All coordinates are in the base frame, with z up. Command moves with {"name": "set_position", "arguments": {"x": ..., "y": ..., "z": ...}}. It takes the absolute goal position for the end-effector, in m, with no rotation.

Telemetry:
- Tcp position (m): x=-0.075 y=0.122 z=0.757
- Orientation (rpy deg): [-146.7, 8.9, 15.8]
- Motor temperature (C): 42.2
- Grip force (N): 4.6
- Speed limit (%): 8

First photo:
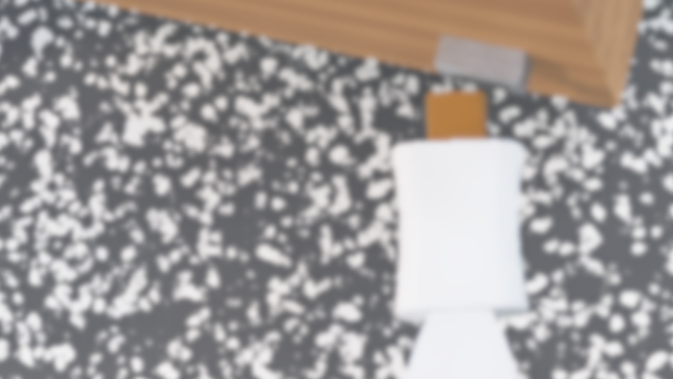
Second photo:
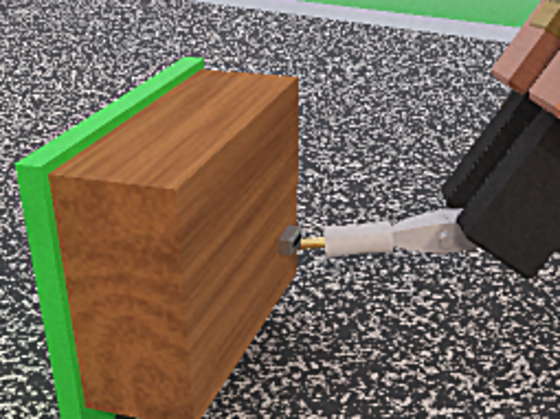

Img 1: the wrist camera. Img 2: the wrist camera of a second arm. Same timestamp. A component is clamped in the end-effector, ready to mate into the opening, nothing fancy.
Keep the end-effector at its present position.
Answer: {"name": "set_position", "arguments": {"x": -0.075, "y": 0.122, "z": 0.757}}

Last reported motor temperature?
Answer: 42.2 C
